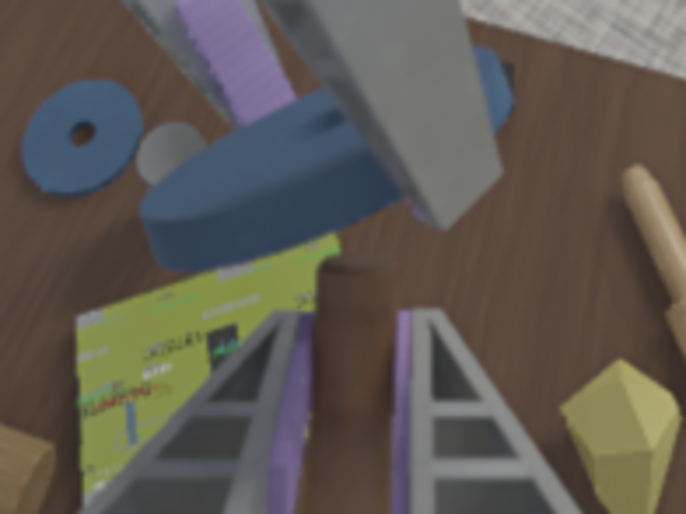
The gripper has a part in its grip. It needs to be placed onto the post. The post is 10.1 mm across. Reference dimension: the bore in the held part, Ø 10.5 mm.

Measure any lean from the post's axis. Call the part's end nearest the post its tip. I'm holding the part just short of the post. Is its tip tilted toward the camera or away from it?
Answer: Away from the camera.

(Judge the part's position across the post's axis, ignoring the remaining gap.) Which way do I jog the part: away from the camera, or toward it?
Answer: away

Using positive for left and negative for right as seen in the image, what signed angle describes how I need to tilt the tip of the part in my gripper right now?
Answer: 22°

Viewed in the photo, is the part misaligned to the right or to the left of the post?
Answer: Left

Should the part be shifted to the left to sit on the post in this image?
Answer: No
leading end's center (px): (339, 166)
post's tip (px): (358, 259)
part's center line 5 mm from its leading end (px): (325, 125)
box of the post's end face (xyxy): [322, 251, 393, 267]
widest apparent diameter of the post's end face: 71 px
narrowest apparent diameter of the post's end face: 16 px
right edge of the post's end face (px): (393, 259)
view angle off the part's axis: 76°
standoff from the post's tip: 10.7 mm
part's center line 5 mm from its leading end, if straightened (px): (341, 121)
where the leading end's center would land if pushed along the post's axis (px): (335, 268)
